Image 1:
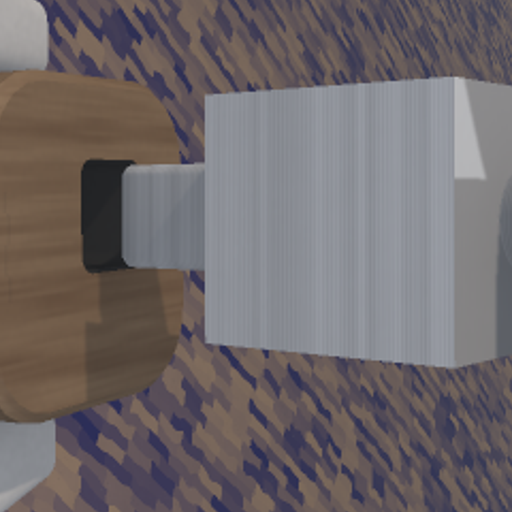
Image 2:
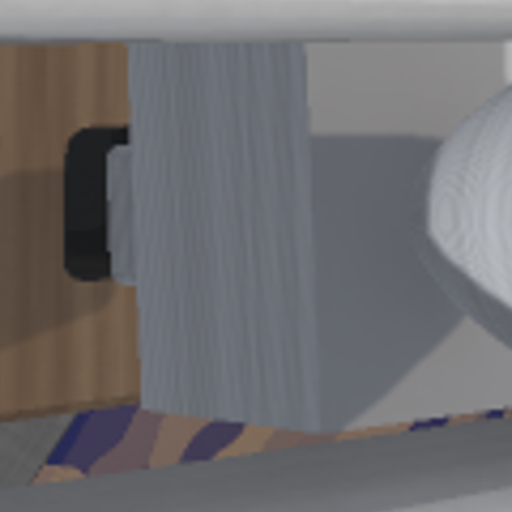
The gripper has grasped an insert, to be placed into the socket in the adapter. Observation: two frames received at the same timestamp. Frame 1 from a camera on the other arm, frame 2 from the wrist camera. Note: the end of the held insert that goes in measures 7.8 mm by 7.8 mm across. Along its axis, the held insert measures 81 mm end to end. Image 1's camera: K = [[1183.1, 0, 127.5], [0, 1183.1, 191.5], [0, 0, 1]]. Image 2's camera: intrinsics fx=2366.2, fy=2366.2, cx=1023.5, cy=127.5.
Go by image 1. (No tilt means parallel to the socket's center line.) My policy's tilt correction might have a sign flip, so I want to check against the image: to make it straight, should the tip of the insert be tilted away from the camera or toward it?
The tip should be tilted toward the camera.

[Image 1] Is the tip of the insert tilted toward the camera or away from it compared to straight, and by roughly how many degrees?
Away from the camera, 10°
